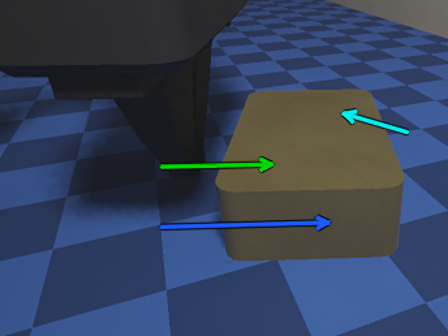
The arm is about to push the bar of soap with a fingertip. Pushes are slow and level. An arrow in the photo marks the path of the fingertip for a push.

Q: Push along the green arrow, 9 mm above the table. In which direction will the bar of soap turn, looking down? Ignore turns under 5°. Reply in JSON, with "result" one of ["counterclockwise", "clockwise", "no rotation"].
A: {"result": "no rotation"}
